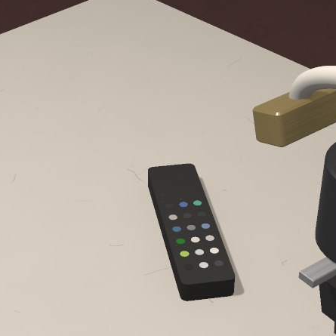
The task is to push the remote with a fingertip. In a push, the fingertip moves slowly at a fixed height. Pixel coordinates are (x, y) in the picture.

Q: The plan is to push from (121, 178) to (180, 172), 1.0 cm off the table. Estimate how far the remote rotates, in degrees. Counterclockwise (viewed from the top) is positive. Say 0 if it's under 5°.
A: -22
